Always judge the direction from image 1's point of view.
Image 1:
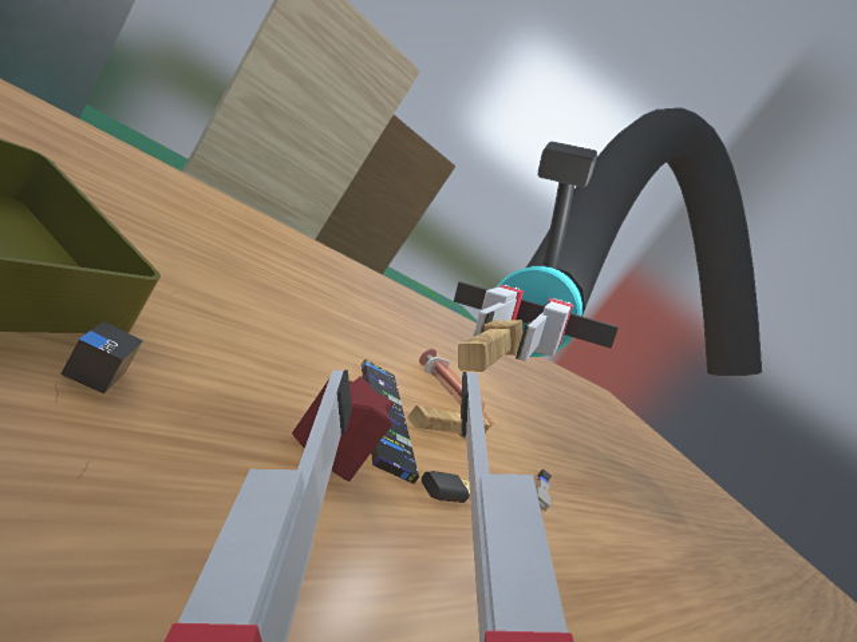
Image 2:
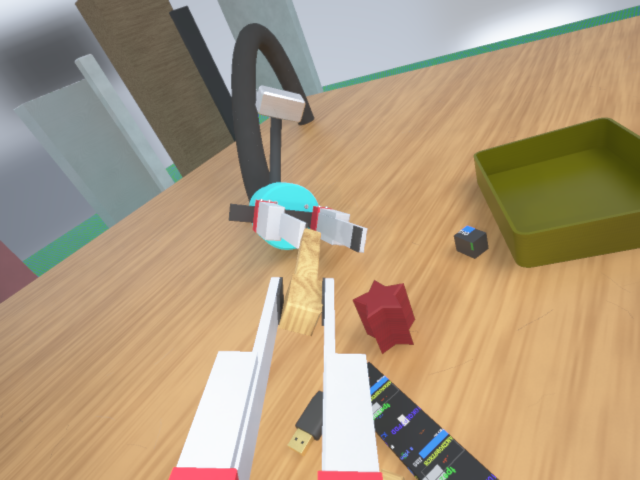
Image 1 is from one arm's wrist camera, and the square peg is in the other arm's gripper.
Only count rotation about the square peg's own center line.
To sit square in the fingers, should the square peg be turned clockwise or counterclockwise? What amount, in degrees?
17.2 degrees clockwise
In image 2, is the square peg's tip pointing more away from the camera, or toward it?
away
